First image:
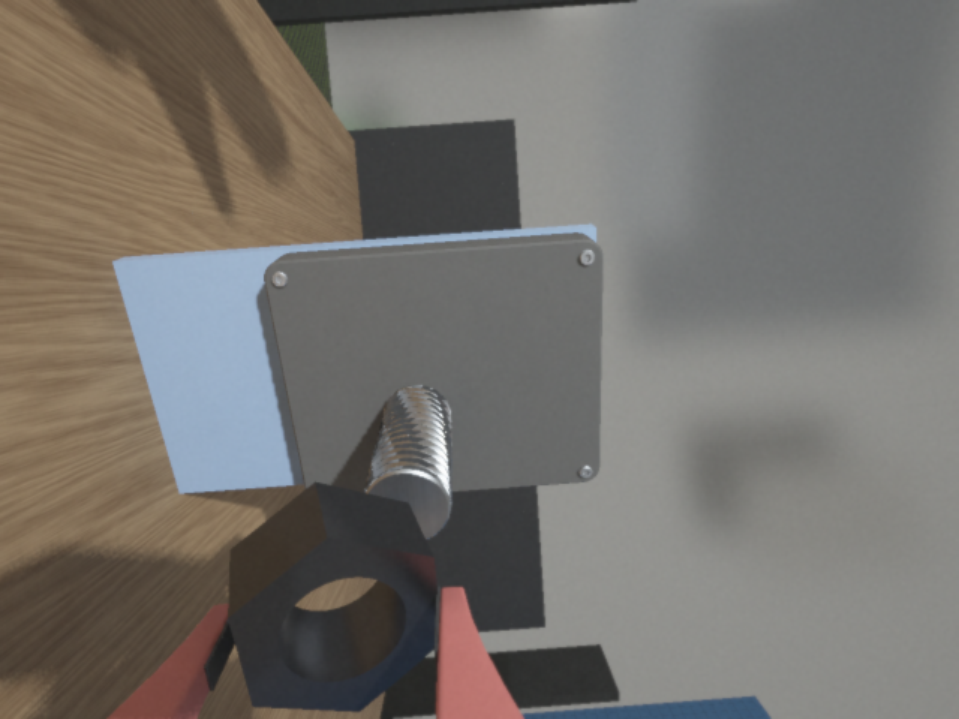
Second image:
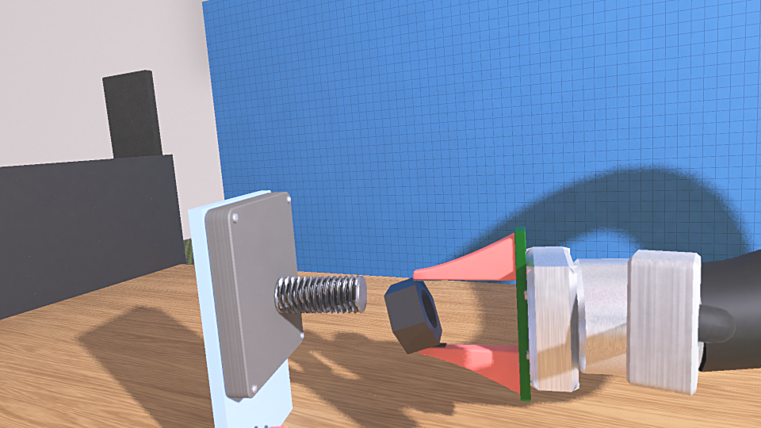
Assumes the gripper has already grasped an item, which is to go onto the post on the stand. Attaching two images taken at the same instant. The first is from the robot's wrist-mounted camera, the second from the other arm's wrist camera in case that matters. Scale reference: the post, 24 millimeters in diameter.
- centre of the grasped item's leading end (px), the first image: (330, 565)
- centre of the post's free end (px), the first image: (406, 508)
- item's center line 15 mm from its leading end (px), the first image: (340, 611)
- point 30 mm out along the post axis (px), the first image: (396, 593)
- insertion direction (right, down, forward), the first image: [-0.03, -0.36, 0.93]
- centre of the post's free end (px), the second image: (363, 294)
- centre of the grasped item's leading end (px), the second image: (398, 318)
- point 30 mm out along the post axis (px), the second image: (410, 293)
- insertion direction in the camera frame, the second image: [-0.98, 0.04, 0.20]
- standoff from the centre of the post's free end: 22 mm
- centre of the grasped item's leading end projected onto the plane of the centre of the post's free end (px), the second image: (364, 318)
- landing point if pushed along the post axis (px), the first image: (346, 507)
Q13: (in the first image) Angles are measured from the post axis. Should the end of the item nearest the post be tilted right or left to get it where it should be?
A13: right
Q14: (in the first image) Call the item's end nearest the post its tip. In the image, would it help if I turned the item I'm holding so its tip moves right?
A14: Yes
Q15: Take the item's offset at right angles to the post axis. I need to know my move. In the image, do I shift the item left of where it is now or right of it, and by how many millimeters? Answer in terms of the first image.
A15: Right of it, 15 mm
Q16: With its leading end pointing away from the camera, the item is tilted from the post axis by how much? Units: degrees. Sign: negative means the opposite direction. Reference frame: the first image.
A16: 5
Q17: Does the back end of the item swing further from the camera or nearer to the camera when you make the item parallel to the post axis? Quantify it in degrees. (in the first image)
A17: 5° further
